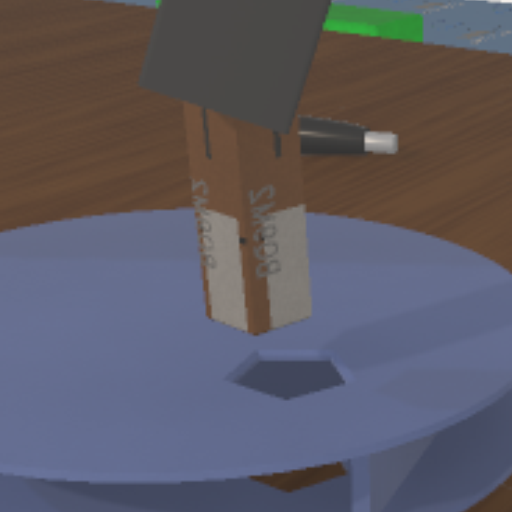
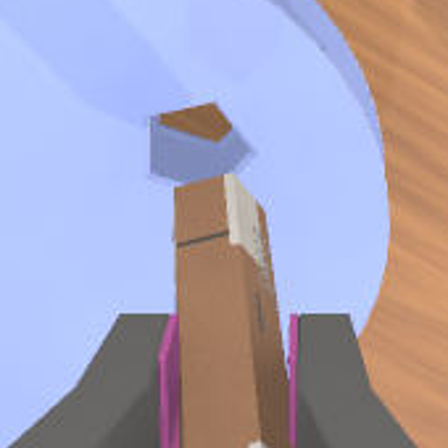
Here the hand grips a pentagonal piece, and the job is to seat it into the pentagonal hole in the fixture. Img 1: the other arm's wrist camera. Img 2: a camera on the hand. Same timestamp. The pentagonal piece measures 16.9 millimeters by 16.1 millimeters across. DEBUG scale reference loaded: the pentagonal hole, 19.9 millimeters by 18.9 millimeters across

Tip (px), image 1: (261, 312)
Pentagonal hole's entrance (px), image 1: (291, 371)
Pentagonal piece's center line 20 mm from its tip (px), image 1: (251, 197)
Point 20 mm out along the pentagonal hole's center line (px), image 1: (288, 258)
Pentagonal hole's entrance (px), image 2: (195, 149)
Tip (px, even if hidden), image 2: (214, 208)
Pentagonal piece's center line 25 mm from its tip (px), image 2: (222, 304)
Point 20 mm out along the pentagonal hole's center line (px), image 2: (185, 213)
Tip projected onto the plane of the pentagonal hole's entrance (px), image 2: (219, 170)
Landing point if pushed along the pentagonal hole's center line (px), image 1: (264, 382)
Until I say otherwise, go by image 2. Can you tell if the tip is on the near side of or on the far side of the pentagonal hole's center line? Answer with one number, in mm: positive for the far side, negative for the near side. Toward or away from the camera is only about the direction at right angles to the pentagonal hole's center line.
+3.7
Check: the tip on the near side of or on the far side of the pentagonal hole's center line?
Far side
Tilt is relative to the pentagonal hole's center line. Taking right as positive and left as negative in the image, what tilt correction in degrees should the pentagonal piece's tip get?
6.9°
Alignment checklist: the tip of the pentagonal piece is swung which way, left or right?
left
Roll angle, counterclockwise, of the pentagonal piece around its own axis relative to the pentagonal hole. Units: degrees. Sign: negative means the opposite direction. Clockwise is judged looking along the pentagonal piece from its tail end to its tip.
-1.5
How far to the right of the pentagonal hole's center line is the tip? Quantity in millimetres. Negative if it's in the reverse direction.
+4.9
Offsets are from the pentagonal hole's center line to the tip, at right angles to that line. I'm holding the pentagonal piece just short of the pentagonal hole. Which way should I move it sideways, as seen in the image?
Left.
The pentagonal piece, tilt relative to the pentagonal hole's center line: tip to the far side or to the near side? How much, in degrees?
1.5 degrees to the near side
